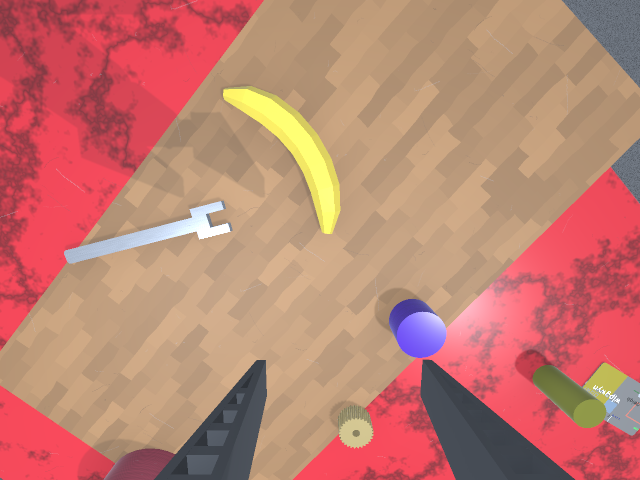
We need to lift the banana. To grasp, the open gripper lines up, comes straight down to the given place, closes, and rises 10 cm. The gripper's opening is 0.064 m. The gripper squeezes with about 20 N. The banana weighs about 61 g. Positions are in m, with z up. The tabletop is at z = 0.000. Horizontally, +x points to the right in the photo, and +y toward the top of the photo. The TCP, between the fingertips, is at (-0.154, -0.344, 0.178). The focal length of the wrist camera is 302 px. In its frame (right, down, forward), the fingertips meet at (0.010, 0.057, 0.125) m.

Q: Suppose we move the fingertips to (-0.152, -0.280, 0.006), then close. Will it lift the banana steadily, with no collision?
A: Yes.
